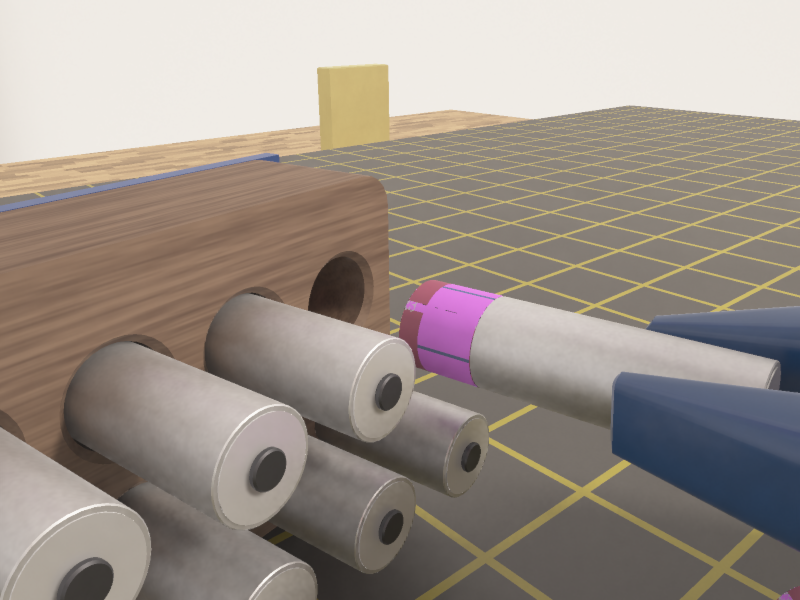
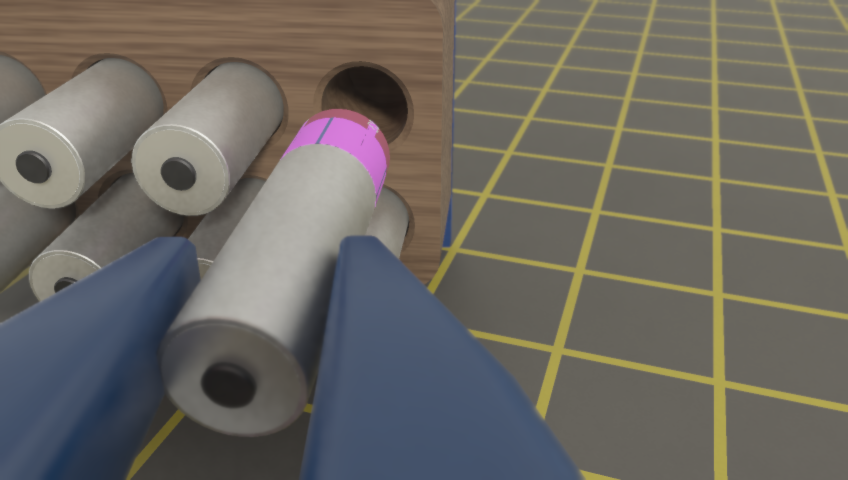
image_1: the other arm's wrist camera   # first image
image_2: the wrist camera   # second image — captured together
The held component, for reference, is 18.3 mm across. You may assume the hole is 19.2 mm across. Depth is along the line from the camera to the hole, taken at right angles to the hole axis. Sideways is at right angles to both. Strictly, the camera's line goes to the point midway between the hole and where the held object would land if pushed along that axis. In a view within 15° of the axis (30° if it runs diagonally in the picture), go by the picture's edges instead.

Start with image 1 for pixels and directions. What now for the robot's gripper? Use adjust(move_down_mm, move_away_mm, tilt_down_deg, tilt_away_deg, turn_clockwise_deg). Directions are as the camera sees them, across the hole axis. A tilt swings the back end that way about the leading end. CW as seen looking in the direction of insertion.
adjust(-0.1, 0.0, 0, 0, 0)
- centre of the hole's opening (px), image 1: (342, 300)
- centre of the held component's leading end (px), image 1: (424, 323)
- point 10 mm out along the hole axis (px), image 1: (377, 309)
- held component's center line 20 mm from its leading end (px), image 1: (510, 347)
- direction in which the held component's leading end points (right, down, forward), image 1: [-0.80, -0.20, 0.56]
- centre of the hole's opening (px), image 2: (363, 111)
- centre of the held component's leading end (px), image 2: (342, 153)
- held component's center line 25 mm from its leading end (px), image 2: (311, 216)
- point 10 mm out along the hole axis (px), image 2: (354, 129)
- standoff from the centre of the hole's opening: 2.22 cm
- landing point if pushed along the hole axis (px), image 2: (363, 111)
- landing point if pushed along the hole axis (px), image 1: (342, 300)
